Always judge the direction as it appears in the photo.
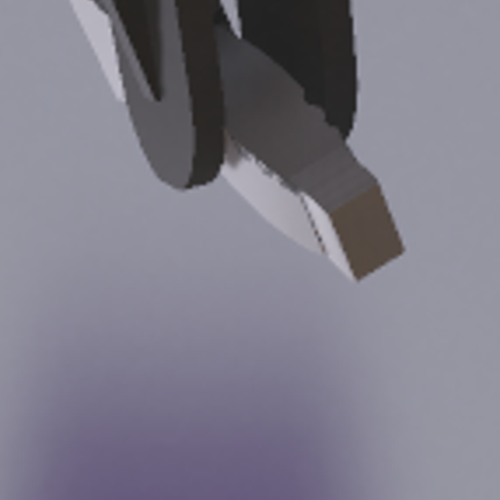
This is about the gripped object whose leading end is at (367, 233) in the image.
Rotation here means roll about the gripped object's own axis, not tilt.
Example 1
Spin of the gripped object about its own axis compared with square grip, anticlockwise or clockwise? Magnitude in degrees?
anticlockwise, 19°
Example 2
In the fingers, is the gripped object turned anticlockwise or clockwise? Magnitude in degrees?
anticlockwise, 19°
